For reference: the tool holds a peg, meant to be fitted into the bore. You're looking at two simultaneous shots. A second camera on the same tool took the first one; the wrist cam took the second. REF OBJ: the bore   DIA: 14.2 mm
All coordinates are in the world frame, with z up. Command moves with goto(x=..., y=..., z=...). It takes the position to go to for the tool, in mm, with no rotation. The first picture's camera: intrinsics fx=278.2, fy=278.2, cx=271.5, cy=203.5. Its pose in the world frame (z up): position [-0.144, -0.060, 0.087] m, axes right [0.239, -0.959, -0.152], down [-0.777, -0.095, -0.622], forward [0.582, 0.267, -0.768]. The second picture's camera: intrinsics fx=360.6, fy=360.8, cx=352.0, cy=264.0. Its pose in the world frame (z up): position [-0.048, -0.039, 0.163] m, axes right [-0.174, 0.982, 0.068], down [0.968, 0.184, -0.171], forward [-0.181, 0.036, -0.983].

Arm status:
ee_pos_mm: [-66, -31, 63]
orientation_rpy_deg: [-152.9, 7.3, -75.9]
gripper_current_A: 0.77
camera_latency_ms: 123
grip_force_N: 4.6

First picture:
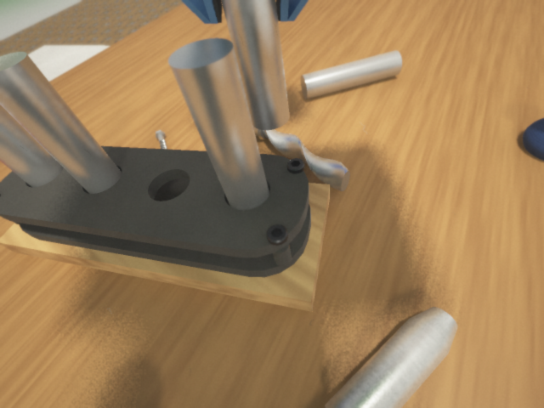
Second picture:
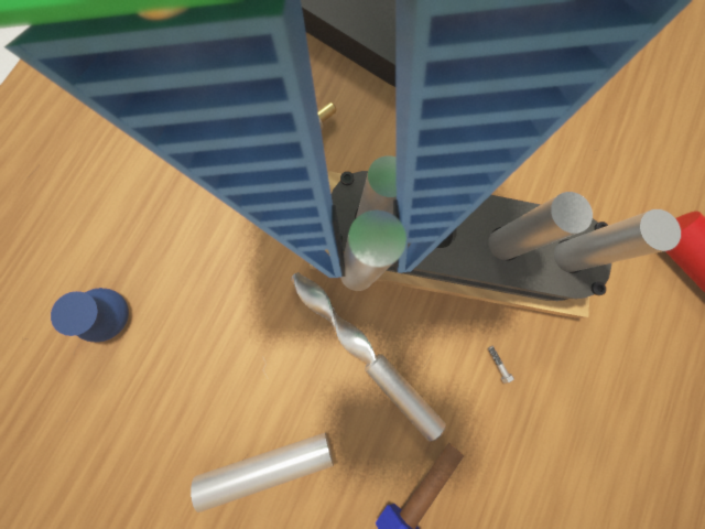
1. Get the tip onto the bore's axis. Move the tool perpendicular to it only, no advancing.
goto(x=-91, y=-1, z=63)
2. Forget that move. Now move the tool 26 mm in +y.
goto(x=-66, y=-5, z=63)
